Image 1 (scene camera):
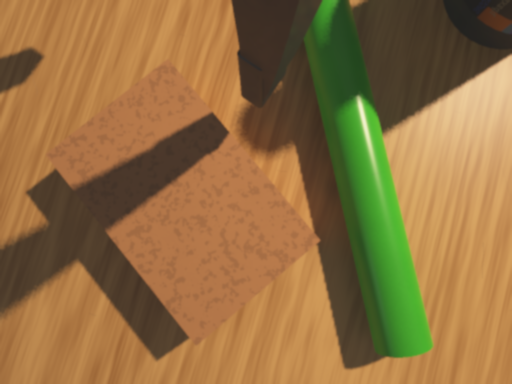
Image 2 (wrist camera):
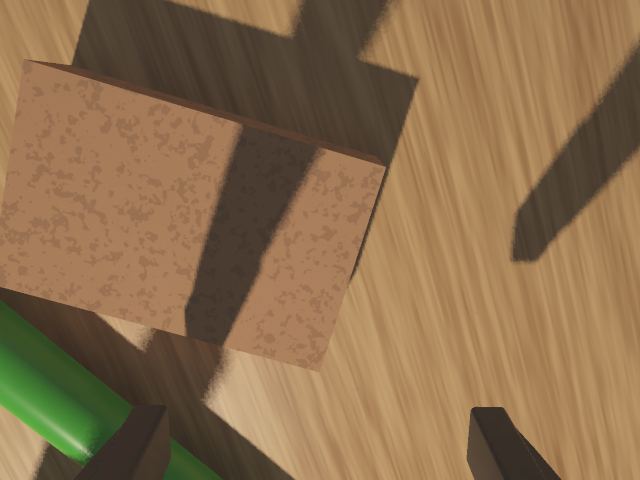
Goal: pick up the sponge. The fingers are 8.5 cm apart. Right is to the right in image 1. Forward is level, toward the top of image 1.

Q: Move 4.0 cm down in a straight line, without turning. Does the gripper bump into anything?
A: No
